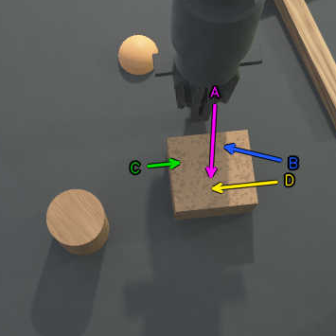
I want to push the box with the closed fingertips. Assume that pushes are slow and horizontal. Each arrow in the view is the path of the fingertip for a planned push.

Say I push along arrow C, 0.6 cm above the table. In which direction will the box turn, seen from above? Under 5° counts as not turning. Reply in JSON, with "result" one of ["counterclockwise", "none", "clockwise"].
{"result": "clockwise"}
